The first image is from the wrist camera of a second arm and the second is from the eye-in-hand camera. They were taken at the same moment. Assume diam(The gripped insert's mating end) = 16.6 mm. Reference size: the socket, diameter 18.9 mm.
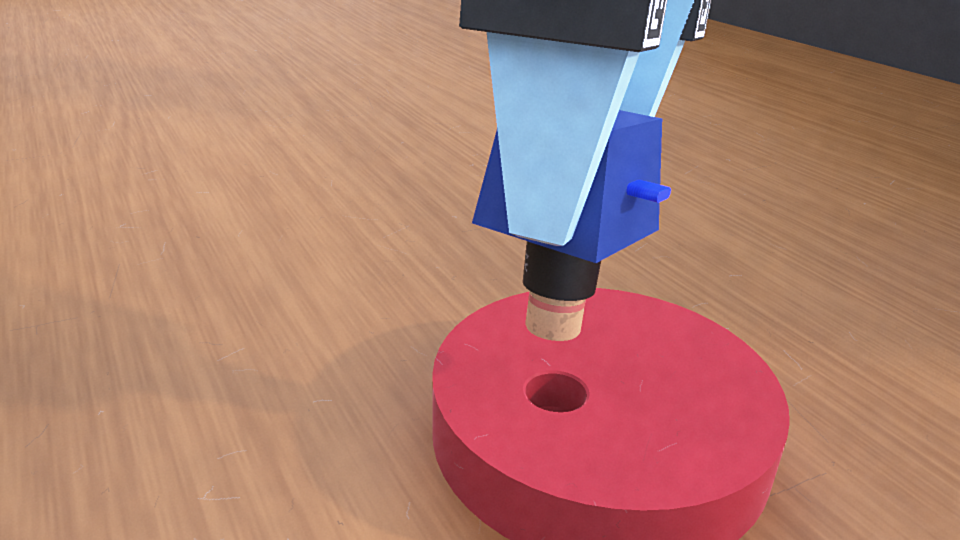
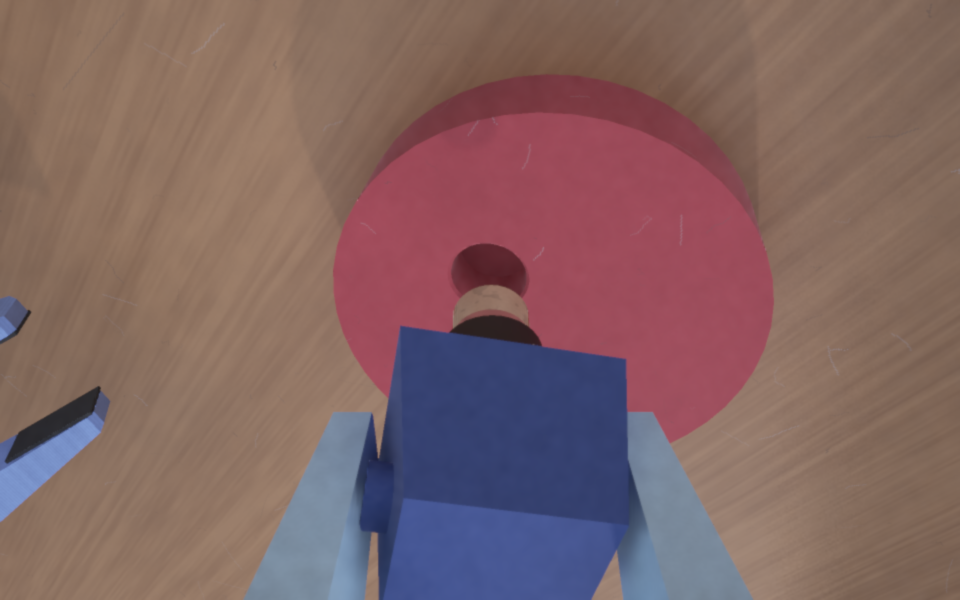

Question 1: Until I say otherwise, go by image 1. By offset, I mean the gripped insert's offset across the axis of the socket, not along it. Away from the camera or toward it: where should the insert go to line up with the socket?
Toward it
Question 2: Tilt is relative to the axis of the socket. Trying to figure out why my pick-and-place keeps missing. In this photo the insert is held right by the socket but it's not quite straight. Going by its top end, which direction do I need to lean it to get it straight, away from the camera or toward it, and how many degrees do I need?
Toward the camera, 8°
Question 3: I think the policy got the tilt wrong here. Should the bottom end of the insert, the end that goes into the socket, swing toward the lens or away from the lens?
away
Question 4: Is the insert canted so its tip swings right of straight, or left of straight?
Left
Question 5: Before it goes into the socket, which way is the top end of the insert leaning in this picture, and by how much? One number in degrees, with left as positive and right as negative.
-2°
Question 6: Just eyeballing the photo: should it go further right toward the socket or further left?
It should go further right.
